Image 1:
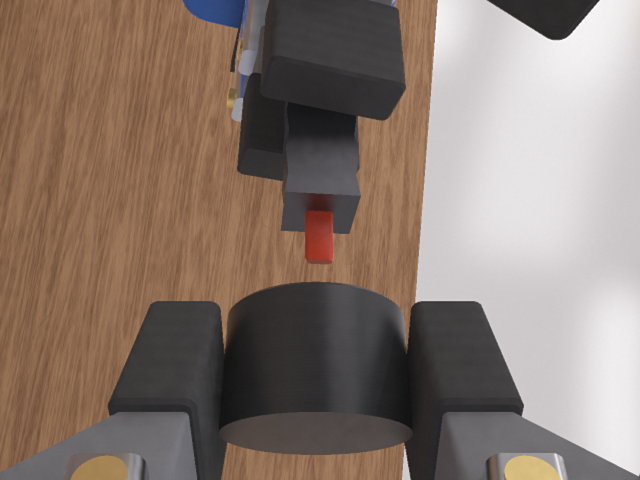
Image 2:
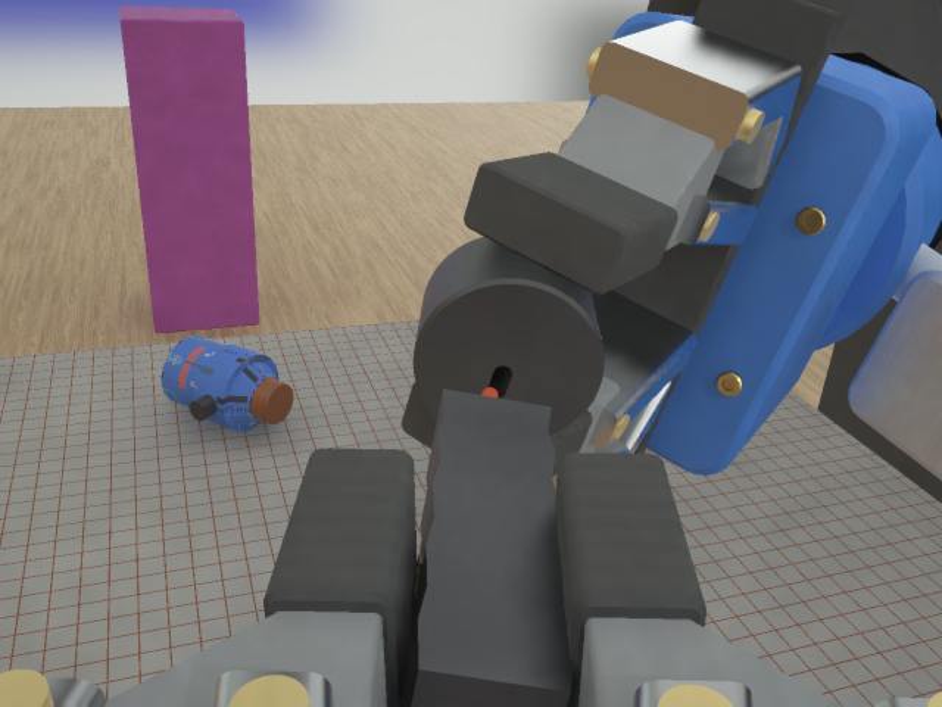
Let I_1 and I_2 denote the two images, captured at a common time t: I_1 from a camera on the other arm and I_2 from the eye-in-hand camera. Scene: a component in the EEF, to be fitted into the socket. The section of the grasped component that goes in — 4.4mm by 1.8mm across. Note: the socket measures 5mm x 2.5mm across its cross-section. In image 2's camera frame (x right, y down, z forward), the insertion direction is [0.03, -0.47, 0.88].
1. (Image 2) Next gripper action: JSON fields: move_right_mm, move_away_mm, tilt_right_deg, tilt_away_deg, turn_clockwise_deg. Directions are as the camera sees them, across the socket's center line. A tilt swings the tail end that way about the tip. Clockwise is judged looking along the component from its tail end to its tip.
{"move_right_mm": 1.4, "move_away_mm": 3.4, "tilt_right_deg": 0, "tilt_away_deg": 0, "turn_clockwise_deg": 6}
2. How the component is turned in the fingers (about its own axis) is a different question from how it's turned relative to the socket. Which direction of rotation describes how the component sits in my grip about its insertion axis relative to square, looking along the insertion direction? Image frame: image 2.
Clockwise
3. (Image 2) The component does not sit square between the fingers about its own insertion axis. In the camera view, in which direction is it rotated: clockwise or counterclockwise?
Clockwise
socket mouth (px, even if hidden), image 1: (299, 319)
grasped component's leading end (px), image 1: (319, 261)
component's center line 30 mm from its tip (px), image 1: (317, 111)
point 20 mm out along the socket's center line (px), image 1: (301, 200)
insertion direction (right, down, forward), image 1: [0.00, 0.87, -0.50]
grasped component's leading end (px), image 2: (488, 401)
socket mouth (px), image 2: (499, 382)
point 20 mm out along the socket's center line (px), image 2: (500, 474)
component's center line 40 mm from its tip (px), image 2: (482, 675)
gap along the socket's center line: 10.4 mm
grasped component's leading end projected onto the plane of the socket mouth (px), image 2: (488, 358)
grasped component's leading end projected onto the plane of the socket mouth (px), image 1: (319, 325)
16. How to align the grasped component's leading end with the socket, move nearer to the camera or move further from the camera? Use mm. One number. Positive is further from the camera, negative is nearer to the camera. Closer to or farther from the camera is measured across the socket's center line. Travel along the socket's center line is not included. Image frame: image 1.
-2.3
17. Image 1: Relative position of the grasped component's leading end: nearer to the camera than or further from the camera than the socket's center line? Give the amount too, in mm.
further, 2.3 mm
